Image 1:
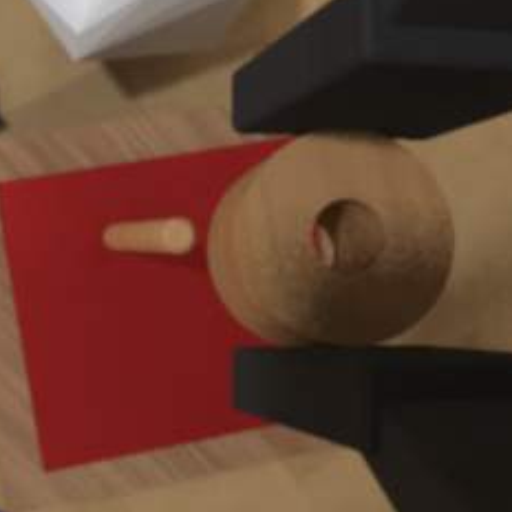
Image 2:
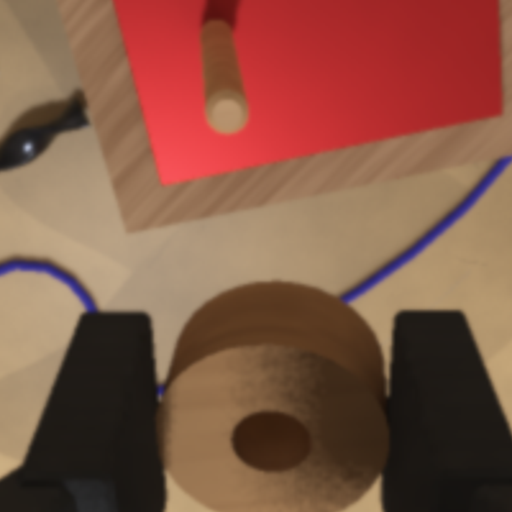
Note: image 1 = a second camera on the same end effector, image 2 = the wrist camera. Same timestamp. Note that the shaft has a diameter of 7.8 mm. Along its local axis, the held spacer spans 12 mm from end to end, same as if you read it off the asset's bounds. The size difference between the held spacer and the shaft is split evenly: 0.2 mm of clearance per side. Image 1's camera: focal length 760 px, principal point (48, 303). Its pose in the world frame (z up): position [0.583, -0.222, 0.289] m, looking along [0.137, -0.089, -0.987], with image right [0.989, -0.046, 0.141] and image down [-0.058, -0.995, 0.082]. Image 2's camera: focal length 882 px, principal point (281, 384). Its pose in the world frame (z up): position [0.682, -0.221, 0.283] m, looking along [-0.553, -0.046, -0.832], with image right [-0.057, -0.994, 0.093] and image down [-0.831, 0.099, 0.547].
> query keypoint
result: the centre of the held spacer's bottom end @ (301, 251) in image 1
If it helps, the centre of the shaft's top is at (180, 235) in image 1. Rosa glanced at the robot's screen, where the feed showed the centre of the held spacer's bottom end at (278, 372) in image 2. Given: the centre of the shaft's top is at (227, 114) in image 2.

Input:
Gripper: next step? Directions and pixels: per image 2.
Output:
Swing the held spacer's tail end 9° right and 2° closer to the camera, pivoting on its leading end. Move the held spacer 2 mm left and 8 mm closer to the camera. Then slide it straight on.
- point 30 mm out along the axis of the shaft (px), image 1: (231, 234)
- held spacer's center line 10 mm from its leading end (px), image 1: (338, 239)
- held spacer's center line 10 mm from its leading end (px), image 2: (272, 427)
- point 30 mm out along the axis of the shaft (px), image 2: (235, 172)
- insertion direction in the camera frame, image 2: [-0.09, -0.55, 0.83]
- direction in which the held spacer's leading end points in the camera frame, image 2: [0.06, -0.59, 0.80]
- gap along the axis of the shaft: 73 mm
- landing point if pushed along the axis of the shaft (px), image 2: (242, 157)
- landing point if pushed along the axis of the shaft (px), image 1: (145, 246)
